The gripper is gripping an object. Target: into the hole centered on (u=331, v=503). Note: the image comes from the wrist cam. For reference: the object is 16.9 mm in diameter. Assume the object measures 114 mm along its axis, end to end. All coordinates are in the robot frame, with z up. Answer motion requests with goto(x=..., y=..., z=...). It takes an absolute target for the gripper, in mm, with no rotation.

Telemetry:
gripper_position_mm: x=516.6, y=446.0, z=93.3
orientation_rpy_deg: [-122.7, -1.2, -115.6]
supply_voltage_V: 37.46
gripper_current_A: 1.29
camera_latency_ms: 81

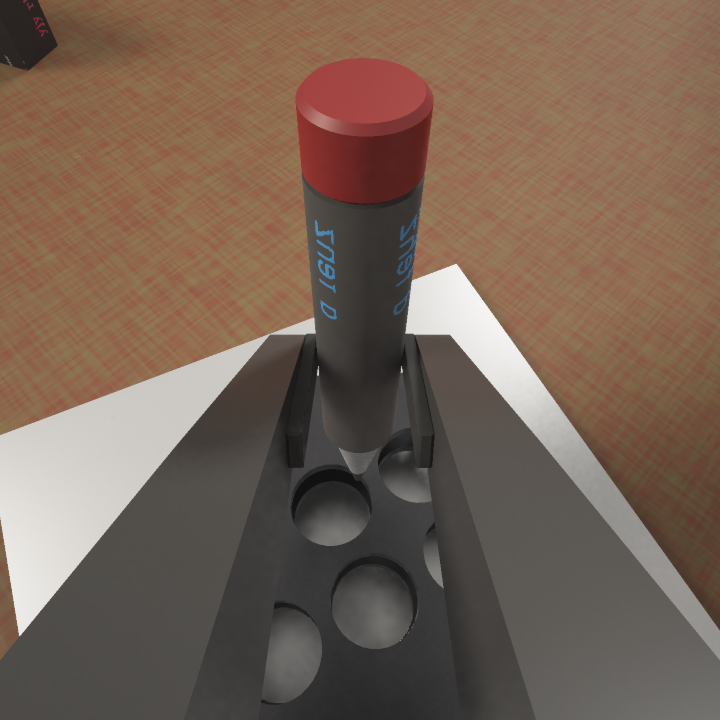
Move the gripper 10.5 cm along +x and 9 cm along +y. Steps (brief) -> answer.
Now at x=516.6, y=446.0, z=93.3
Move by x=105.0, y=90.0, z=0.0
x: 516.6 + 105.0 = 621.6
y: 446.0 + 90.0 = 536.0
z: 93.3 + 0.0 = 93.3
Answer: goto(x=621.6, y=536.0, z=93.3)
